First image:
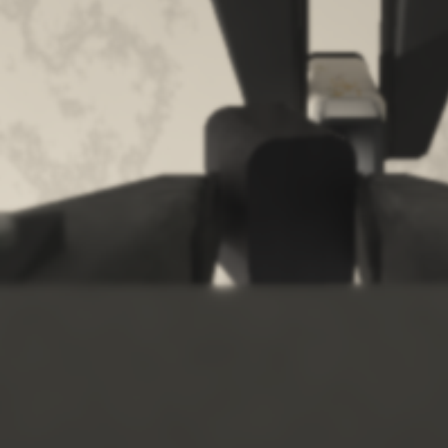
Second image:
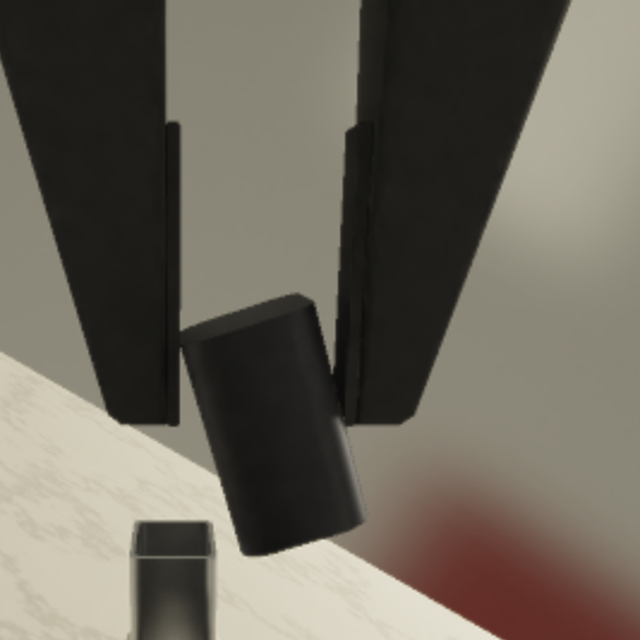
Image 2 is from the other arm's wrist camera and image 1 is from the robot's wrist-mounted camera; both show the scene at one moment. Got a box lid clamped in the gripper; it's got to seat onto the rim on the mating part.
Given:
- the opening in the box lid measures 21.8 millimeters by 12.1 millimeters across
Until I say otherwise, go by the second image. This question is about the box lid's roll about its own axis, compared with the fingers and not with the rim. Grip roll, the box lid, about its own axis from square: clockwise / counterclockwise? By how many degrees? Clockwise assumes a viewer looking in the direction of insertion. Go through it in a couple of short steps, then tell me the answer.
Across its leading end, its midline runs from [237, 537] to [357, 501]
Square in the fingers, that would run from [237, 537] to [357, 501]
So it's rolled about 0°
Answer: 0 degrees

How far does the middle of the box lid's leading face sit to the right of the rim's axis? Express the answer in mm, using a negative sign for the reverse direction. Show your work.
Leading end at [297, 519], rim at [173, 538]
Gap along the axis ≈ 2.4 mm
Pushed straight on, it lands at [296, 538]
Its miss has a component of 123.3 px right
Scale that way ≈ 8.0 px/mm
Offset = 123.3 / 8.0 = 15.4 mm
Answer: +15.4

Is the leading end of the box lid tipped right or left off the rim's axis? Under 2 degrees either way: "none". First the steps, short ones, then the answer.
Leading end at [297, 519]
20 mm back along its center line: [253, 359]
If it were straight, that would be at [304, 351]
The difference has a component of 50.4 px left
At about 8.51 px/mm, that's 50.4 / 8.51 = 5.9 mm
Its tail end leans asin(5.9 / 20) = 17° that way, so its leading end points right
Answer: Right

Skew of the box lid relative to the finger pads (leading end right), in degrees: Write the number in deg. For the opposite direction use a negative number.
+17

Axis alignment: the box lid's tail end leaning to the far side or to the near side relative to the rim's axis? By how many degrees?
Near side, 1 degree
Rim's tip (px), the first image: [351, 179]
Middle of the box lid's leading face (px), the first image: [252, 183]
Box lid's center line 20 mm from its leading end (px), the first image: [292, 218]
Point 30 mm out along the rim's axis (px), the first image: [365, 237]
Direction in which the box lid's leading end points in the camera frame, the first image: [-0.31, -0.27, 0.91]
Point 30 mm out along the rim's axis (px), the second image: [173, 282]
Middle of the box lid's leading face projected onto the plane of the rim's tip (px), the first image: [253, 179]
